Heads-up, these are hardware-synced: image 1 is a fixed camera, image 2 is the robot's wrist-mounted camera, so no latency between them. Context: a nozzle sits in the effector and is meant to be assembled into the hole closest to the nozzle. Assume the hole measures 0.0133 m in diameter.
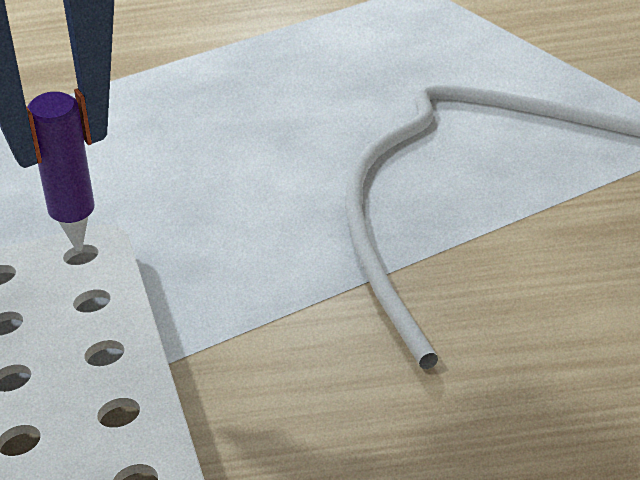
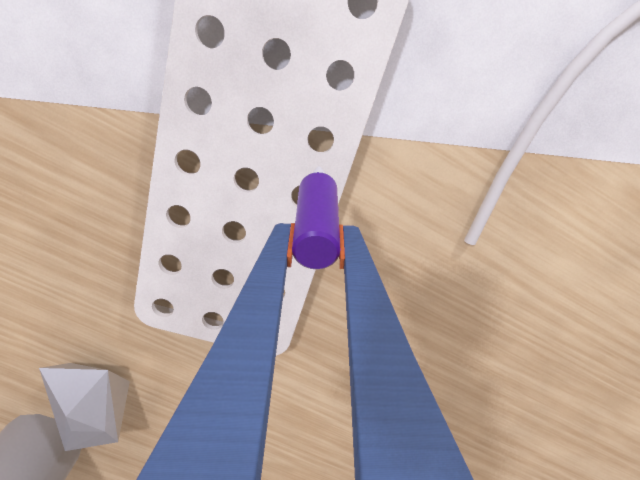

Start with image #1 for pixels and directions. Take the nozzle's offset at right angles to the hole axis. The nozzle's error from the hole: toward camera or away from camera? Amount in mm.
Toward camera, 3.7 mm.

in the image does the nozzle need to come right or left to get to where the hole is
left

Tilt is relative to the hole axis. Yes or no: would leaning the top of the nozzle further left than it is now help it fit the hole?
yes

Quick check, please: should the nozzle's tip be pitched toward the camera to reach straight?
Yes
